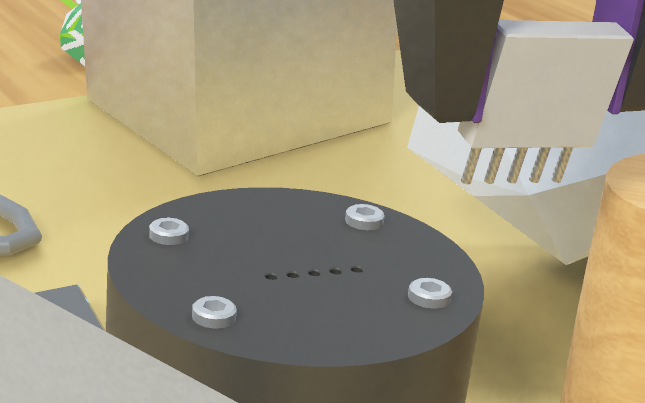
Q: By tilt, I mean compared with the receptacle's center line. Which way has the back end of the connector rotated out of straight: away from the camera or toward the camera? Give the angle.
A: Toward the camera, 6°
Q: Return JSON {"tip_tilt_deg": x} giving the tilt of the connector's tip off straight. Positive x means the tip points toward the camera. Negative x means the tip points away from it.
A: {"tip_tilt_deg": -6}
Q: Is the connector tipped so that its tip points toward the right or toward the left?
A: Its tip points toward the left.
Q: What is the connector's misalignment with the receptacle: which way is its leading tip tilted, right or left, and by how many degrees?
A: Left, 7 degrees
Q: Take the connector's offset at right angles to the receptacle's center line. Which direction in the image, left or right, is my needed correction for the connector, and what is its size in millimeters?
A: Left, 26.0 mm
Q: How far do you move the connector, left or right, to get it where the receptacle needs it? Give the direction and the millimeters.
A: 26.0 mm left
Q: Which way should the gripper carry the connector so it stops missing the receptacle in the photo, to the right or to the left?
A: It should carry it to the left.
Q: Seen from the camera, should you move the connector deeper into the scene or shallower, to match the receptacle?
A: Deeper
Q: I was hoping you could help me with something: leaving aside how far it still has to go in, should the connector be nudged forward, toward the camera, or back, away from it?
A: back
